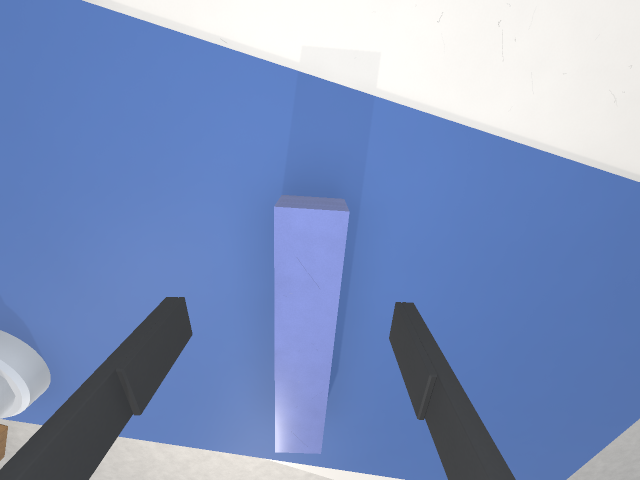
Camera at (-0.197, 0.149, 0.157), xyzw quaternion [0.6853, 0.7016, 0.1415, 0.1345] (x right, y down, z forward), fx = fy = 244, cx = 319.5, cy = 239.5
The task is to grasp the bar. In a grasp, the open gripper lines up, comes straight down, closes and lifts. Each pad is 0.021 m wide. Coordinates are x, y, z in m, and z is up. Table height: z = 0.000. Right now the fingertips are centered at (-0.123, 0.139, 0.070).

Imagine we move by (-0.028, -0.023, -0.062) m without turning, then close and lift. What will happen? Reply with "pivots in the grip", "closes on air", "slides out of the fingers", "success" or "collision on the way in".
collision on the way in
